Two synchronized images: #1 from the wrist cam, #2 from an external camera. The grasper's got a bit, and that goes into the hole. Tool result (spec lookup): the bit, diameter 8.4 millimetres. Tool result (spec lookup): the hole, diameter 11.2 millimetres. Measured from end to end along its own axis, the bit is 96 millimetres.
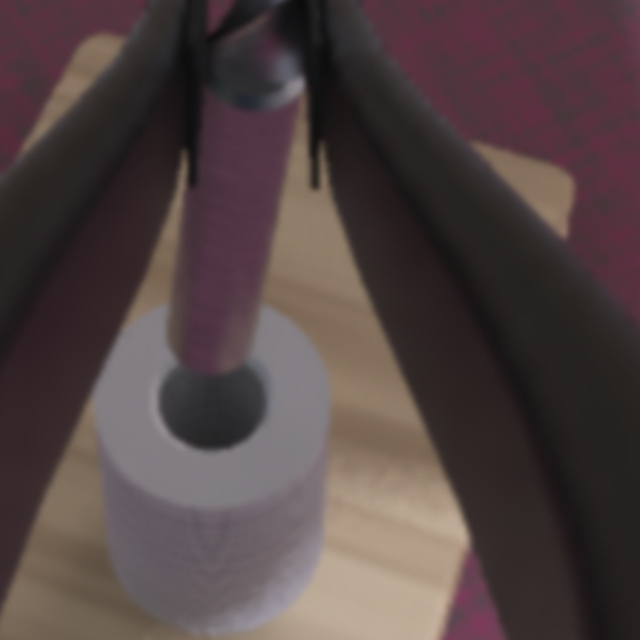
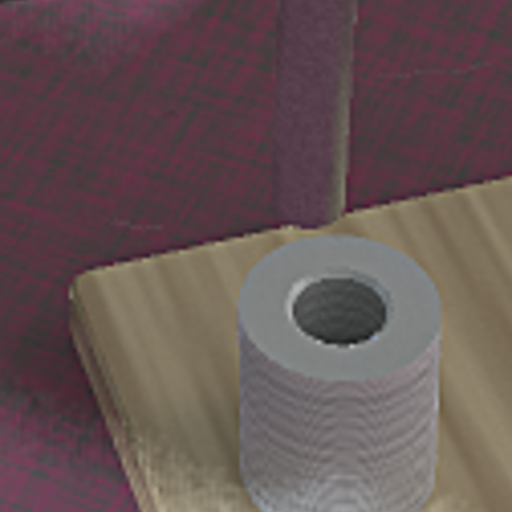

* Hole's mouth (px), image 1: (212, 396)
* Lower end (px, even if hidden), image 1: (209, 337)
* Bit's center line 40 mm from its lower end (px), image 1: (250, 85)
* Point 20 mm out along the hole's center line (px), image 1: (209, 285)
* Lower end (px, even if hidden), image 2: (307, 205)
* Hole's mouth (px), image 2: (339, 306)
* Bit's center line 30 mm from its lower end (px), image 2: (315, 24)
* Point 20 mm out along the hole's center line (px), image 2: (341, 181)
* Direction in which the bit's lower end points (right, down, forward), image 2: [0.06, 0.77, 0.64]
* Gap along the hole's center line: 19.4 mm
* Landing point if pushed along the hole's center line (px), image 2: (306, 326)
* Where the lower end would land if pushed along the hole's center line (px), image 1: (212, 443)
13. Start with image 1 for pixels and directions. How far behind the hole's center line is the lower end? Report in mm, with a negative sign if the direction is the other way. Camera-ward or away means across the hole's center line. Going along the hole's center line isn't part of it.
-5.1
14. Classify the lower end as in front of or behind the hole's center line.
In front
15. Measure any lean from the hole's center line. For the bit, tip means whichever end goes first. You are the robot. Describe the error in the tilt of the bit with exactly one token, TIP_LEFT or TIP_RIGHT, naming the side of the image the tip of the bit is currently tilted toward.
TIP_LEFT
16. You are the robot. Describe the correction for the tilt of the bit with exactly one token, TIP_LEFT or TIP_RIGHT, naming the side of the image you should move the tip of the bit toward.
TIP_RIGHT
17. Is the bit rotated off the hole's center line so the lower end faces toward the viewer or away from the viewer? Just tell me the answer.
Away
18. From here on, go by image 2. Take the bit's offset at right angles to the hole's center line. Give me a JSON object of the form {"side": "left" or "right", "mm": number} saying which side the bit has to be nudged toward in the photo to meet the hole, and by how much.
{"side": "right", "mm": 3.8}
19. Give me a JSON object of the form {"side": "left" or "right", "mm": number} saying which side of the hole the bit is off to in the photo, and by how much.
{"side": "left", "mm": 3.8}
